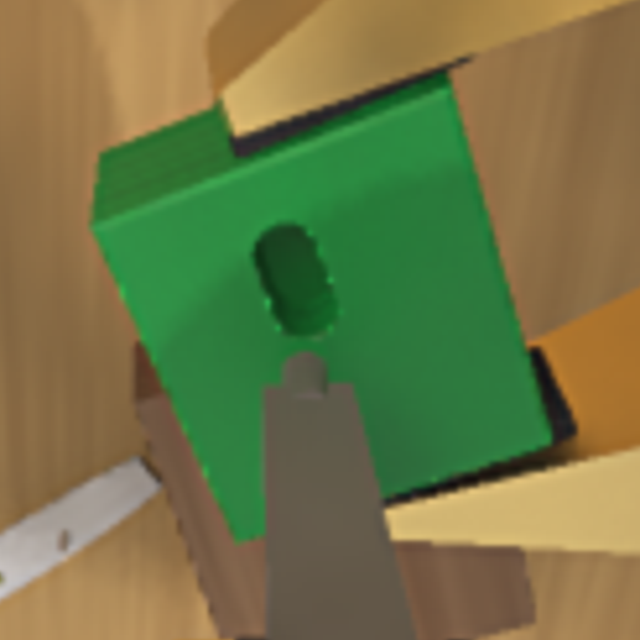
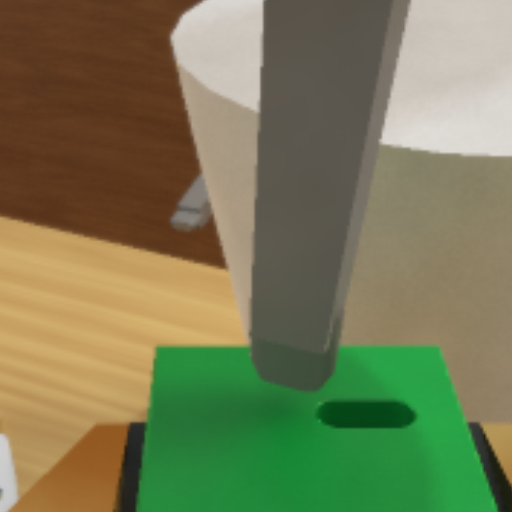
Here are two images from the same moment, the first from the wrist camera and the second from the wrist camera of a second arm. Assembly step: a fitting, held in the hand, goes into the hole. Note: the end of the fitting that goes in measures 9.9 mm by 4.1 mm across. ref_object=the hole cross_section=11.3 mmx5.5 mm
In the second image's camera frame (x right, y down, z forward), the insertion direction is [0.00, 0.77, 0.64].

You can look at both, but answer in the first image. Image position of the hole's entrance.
(295, 283)

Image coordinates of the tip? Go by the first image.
(302, 390)

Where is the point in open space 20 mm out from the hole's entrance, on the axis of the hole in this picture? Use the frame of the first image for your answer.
(304, 404)

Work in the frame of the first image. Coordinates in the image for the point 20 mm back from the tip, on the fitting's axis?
(316, 505)

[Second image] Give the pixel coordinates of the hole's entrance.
(365, 412)

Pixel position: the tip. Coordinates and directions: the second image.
(289, 379)

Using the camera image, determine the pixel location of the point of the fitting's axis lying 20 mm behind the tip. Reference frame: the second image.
(311, 215)

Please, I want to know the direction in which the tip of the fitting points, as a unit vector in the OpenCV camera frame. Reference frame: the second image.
[-0.06, 0.74, 0.67]

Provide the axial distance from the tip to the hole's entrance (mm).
2.8

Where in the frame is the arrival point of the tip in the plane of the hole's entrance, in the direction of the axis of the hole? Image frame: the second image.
(288, 400)

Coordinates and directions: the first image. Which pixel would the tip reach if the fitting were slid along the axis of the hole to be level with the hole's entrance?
(301, 374)

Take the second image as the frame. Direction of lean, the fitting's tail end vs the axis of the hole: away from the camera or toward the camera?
Toward

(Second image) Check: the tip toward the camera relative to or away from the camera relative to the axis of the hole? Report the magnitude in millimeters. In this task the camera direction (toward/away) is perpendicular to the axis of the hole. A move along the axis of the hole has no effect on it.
1.2 mm away

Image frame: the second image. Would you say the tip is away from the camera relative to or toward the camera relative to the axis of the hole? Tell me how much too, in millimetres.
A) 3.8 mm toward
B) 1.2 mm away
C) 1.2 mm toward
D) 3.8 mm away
B

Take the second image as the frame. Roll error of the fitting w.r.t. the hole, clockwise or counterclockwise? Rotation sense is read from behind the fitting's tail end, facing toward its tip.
Clockwise

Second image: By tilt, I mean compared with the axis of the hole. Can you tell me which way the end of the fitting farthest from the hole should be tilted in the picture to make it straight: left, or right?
Left

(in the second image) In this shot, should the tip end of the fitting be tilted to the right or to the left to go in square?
It should be tilted to the right.

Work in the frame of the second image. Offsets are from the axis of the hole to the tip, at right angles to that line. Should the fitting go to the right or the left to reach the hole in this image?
The right

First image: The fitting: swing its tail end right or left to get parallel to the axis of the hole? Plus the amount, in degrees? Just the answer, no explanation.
1° left

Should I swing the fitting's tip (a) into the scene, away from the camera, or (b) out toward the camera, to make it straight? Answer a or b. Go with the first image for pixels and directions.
b
